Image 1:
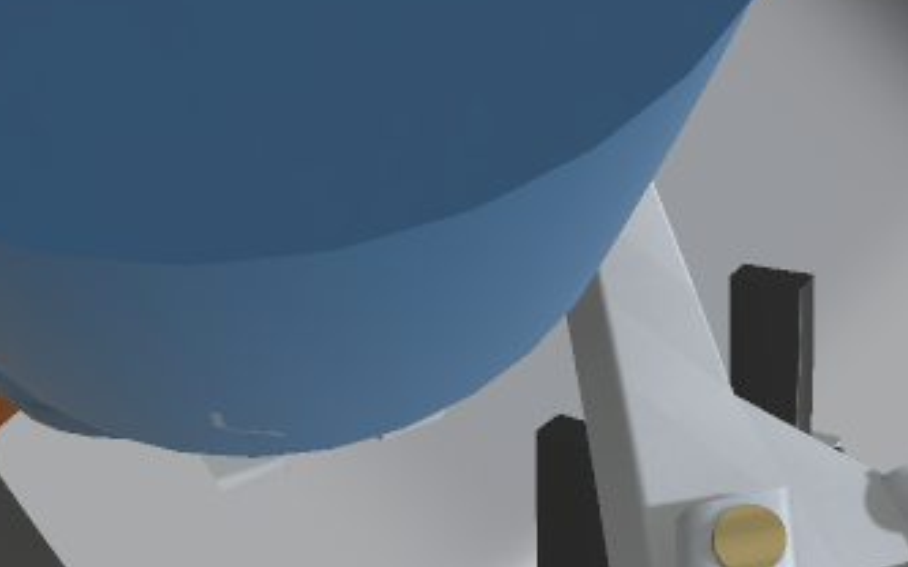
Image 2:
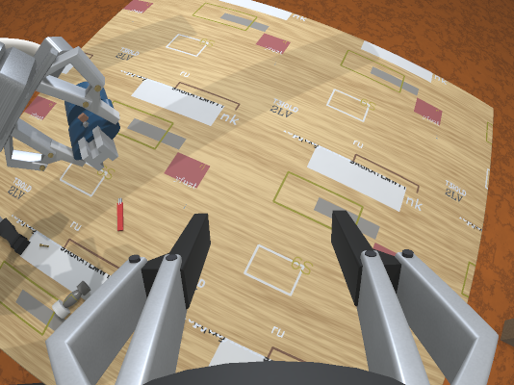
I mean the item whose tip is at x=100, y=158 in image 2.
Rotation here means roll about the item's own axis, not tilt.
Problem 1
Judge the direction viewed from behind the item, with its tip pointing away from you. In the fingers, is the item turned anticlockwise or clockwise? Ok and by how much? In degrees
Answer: 18.8° anticlockwise

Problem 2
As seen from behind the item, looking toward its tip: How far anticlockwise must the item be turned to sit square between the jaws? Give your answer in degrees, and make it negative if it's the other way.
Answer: -18.8
